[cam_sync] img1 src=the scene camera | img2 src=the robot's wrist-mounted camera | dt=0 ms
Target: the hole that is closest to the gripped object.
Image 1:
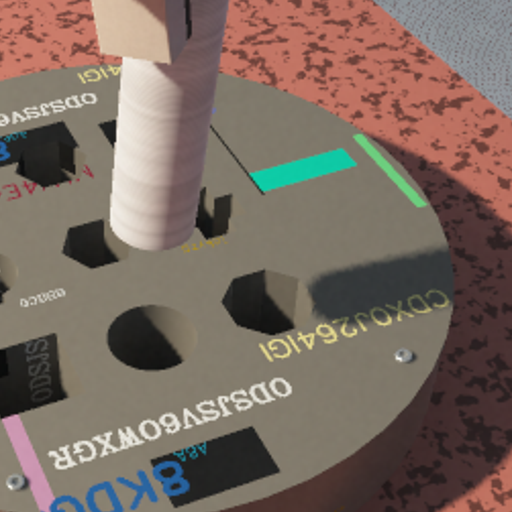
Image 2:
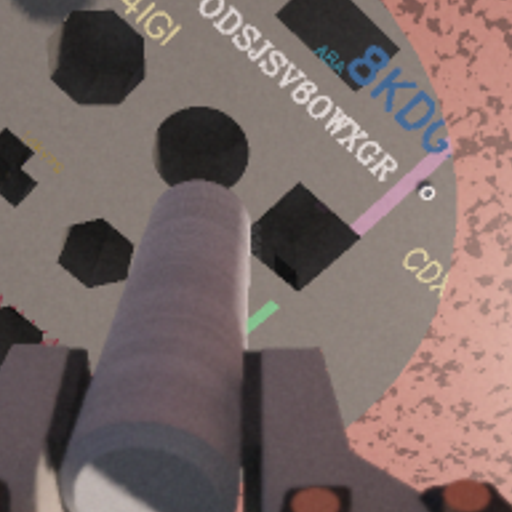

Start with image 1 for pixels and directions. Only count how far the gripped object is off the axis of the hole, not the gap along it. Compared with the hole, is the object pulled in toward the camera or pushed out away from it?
Pulled in
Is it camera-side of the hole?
Yes.
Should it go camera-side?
No.
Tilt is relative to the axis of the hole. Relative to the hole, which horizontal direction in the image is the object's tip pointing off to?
Left
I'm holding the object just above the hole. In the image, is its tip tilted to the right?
No
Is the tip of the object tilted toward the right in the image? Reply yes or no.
no
